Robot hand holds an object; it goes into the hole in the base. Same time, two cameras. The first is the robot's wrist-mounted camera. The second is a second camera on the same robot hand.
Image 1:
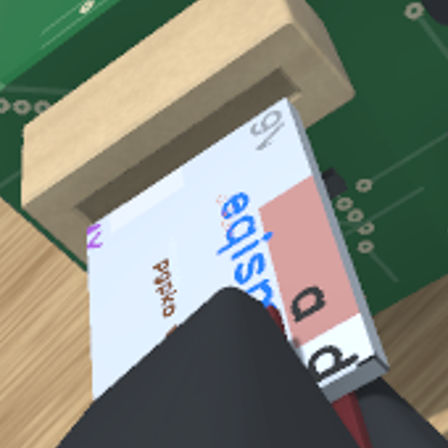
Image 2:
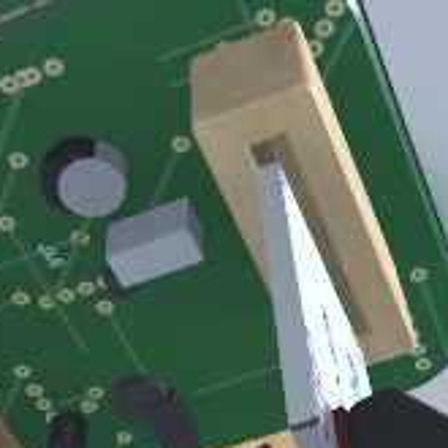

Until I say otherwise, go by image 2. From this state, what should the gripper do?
It's lined up and straight, so push it straight in.
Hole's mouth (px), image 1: [182, 153]
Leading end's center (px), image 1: [188, 171]
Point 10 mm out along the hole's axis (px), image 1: [194, 218]
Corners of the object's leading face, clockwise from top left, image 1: [86, 227], [285, 96], [297, 110], [99, 240]
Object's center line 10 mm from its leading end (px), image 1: [200, 239]
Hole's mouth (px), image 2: [312, 247]
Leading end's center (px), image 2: [311, 265]
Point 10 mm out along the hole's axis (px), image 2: [325, 314]
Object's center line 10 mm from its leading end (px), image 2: [324, 334]
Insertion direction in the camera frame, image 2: [-0.02, -0.53, 0.85]
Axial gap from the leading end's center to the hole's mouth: 2.5 mm
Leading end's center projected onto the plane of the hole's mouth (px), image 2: [308, 249]
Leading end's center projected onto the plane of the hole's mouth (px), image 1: [185, 155]
